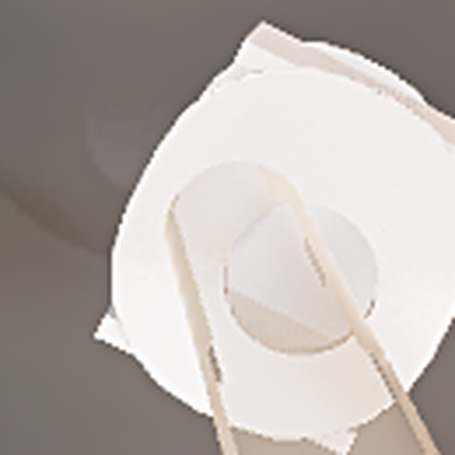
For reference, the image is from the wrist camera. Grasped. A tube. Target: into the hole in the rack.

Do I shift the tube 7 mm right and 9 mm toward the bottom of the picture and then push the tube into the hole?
No. Swing the tube's rear end 11.4 deg left and 10.0 deg toward the top of the picture, pivoting on its tip. Then make that move, and guide it straight in.

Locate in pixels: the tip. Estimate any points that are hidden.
(235, 226)

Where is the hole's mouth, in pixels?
(301, 280)

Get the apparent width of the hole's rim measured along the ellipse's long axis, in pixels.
155

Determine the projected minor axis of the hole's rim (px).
151

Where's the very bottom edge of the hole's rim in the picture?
(302, 355)

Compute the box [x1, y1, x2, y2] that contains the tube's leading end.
[171, 165, 298, 286]

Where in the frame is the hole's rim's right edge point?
(378, 279)

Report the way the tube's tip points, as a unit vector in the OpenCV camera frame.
[-0.26, -0.28, 0.92]

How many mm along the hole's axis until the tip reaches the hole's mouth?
Hard to tell from nearly end-on: roughly 0 to 15 mm. A look from the side would settle it.

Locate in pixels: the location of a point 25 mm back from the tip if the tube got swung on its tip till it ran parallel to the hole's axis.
(218, 270)

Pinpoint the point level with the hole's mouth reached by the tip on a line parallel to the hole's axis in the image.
(241, 209)
